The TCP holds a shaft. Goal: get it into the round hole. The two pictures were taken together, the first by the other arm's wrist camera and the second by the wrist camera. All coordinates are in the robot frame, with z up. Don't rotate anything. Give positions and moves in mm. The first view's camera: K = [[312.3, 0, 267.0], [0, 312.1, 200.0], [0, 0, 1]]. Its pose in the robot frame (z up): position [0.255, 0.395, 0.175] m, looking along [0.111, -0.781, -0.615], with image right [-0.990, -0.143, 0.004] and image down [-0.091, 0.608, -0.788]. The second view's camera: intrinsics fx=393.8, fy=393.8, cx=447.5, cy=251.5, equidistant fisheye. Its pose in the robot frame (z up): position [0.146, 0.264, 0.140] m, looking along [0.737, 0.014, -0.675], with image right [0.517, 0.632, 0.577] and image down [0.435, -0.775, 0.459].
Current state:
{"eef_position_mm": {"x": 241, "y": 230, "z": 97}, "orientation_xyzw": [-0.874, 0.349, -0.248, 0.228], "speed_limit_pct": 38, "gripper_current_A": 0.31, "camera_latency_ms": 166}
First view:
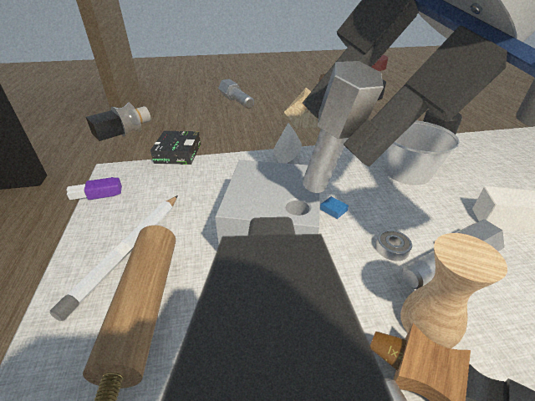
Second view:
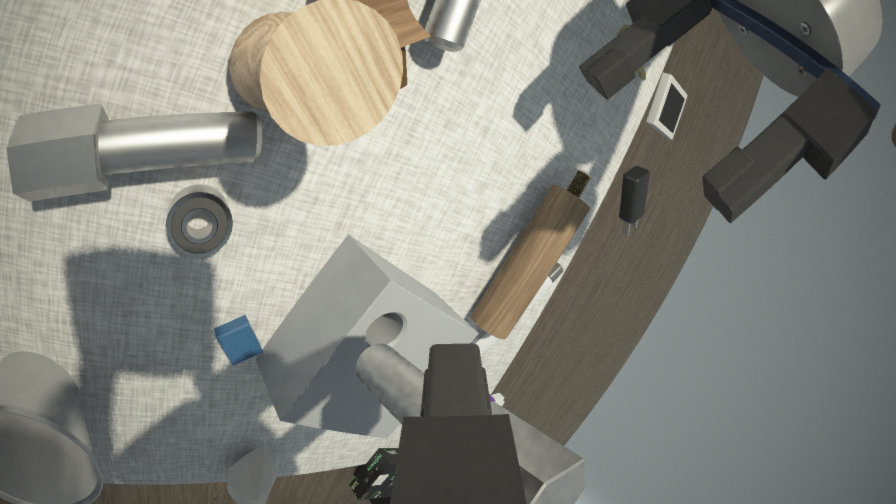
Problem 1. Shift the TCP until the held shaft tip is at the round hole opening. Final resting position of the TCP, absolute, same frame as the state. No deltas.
{"x": 251, "y": 238, "z": 84}

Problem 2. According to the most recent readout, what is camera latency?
166 ms
